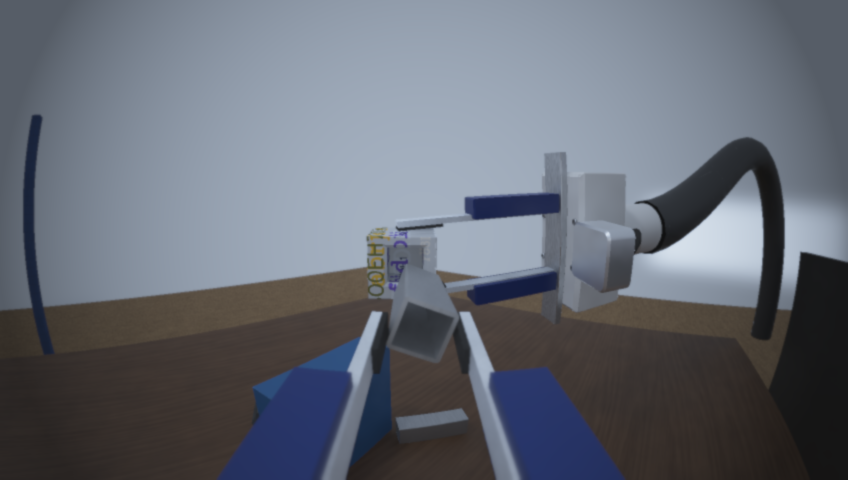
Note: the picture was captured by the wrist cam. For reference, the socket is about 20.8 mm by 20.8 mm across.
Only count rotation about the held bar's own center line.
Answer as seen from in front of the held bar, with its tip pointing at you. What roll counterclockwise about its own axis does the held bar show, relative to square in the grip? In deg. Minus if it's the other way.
21
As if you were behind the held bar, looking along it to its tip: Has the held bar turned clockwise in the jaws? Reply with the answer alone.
Yes
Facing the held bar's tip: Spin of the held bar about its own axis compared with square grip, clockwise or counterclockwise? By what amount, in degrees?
Counterclockwise, 21 degrees
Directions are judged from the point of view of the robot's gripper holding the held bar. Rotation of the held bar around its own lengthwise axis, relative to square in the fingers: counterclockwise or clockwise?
Clockwise
